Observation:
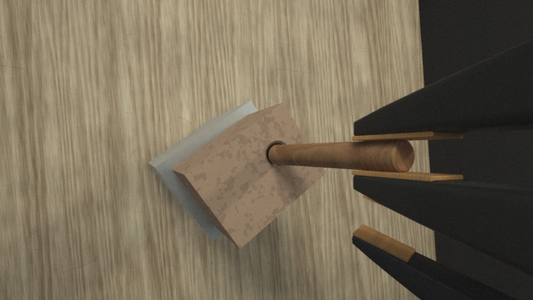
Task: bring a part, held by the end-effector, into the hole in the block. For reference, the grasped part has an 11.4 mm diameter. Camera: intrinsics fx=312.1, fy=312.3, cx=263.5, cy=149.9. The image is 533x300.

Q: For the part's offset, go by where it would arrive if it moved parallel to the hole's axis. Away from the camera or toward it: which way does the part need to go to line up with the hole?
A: away

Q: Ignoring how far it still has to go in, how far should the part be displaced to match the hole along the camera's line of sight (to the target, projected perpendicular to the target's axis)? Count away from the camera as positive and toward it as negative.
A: +2.9 mm

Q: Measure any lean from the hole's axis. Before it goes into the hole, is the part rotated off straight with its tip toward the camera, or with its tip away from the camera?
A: It's rotated with its tip toward the camera.

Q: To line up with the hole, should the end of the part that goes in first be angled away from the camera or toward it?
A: away

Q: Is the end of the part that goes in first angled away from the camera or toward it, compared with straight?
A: toward
